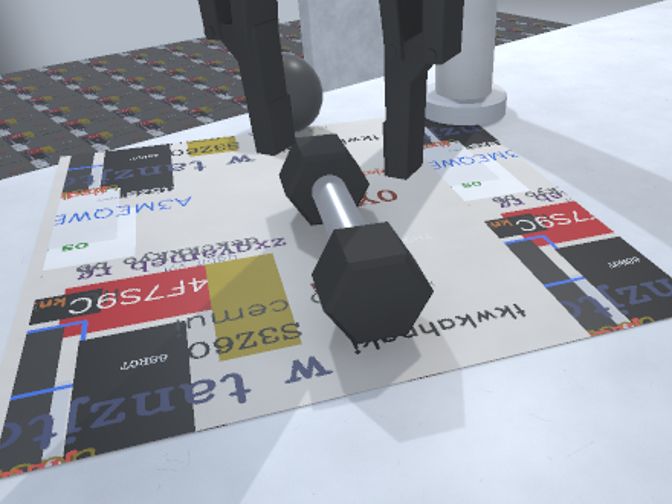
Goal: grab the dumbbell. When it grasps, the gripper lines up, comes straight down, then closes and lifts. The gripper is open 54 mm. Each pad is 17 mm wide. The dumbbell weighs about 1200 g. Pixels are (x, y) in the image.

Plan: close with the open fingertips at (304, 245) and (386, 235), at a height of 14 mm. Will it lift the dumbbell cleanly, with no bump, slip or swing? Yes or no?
Yes
